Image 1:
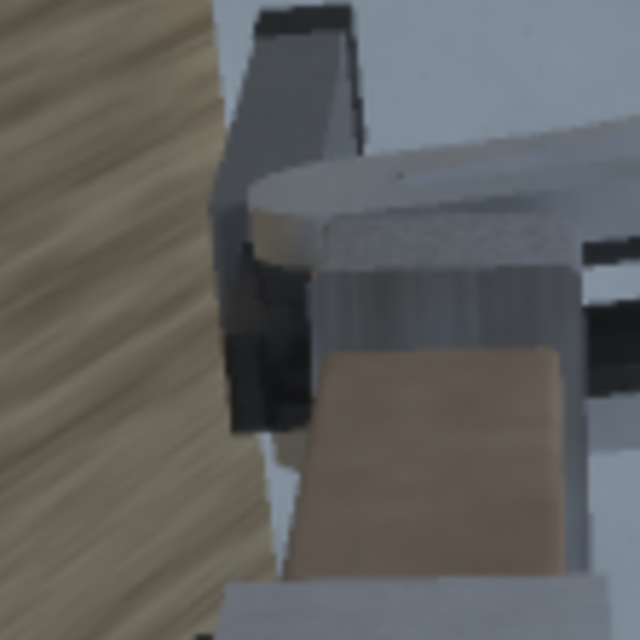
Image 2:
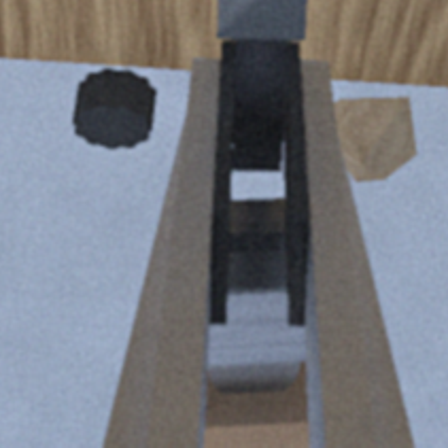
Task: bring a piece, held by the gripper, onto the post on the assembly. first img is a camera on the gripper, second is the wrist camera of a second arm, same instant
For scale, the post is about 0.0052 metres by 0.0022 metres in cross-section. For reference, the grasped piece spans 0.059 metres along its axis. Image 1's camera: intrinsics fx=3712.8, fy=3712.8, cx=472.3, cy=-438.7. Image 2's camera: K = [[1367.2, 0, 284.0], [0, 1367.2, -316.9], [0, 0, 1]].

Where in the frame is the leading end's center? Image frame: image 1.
(455, 368)
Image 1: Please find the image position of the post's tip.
(248, 386)
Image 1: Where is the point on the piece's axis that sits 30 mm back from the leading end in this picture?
(437, 603)
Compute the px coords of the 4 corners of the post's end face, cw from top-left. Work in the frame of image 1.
(232, 346), (256, 344), (264, 426), (240, 428)
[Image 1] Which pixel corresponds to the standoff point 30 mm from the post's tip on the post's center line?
(201, 614)
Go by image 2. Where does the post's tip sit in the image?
(256, 168)
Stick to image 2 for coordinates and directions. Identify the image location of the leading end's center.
(254, 242)
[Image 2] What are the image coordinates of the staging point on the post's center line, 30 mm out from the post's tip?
(250, 382)
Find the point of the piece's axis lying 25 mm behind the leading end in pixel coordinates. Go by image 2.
(251, 426)
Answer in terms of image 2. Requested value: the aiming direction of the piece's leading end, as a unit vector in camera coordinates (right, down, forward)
[0.02, -0.93, -0.36]
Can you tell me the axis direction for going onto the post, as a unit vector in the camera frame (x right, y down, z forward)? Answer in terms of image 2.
[0.03, -0.94, -0.34]
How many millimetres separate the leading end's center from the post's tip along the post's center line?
0.6 mm
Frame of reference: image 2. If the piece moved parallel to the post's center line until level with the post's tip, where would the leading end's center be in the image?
(255, 237)
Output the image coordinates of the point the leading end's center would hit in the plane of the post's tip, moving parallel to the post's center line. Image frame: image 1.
(455, 365)
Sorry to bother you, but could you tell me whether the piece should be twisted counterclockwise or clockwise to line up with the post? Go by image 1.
Counterclockwise
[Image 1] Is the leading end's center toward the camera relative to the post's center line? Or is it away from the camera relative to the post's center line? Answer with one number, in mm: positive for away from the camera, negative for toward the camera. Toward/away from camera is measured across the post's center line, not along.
-2.3
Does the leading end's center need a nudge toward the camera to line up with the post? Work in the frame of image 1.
no
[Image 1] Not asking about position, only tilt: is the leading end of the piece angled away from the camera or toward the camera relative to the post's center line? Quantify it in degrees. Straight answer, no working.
toward, 1°
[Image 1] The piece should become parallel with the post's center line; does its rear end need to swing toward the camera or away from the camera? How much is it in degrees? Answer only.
toward, 1°
